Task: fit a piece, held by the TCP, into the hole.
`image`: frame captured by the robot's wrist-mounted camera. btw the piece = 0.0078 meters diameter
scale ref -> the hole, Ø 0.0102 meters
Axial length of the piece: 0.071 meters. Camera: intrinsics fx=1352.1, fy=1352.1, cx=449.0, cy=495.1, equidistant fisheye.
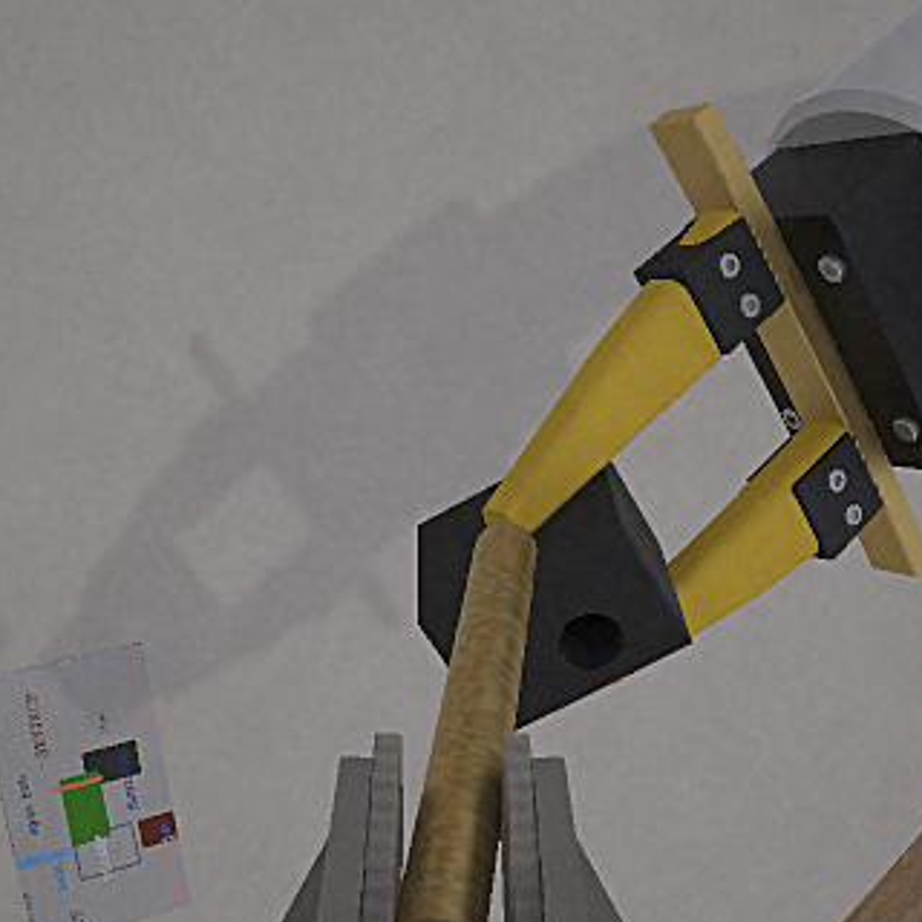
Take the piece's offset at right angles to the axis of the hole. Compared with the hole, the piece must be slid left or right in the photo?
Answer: Right
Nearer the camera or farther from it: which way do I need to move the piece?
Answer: Farther from it.
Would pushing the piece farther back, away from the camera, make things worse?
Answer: No
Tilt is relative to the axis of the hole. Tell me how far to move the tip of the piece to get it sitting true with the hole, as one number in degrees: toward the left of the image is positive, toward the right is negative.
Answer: 8°
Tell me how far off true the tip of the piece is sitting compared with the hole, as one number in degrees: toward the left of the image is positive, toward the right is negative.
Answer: -8°
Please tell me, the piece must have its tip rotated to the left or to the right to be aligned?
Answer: To the left.
